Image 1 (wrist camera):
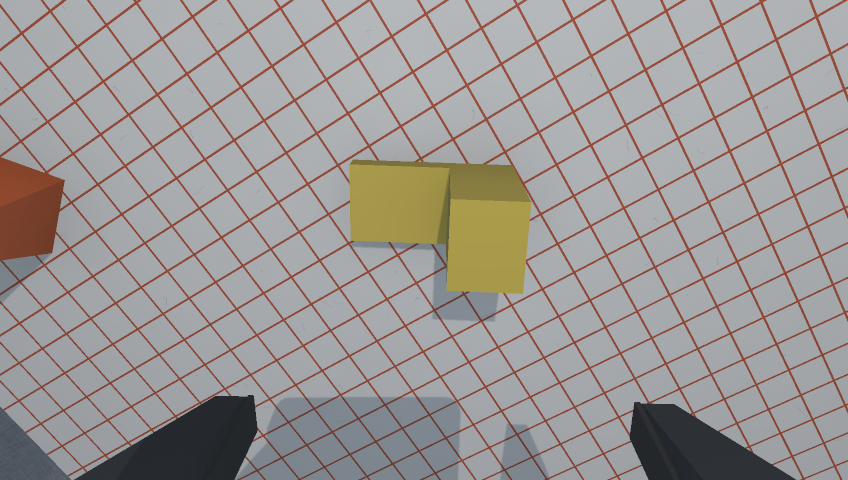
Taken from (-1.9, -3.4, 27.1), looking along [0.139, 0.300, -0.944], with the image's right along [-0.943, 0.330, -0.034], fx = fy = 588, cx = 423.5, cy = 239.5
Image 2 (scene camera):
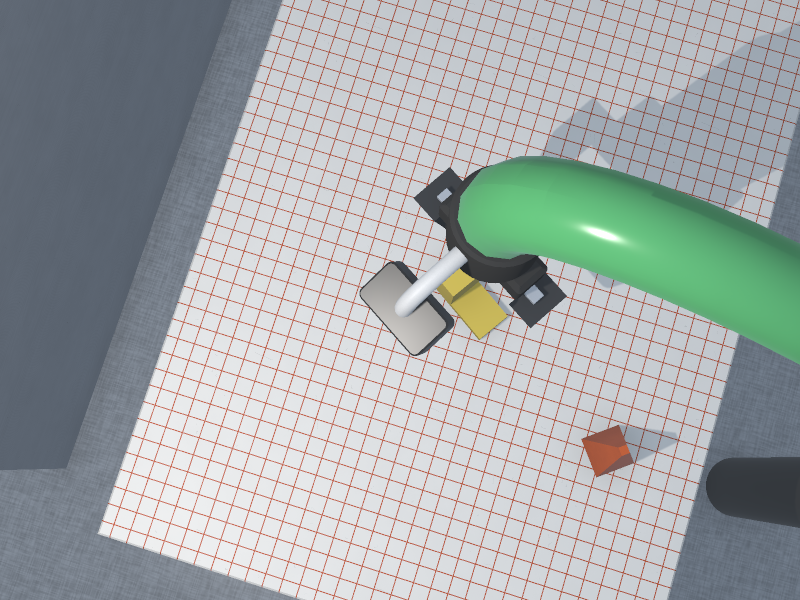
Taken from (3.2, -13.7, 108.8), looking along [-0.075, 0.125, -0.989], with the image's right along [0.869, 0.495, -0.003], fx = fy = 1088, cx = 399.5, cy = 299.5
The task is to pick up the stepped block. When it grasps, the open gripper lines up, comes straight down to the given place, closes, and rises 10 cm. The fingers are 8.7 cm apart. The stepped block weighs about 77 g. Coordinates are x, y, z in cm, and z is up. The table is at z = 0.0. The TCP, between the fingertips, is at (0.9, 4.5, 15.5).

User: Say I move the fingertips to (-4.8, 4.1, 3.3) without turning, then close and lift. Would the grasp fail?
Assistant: Yes.
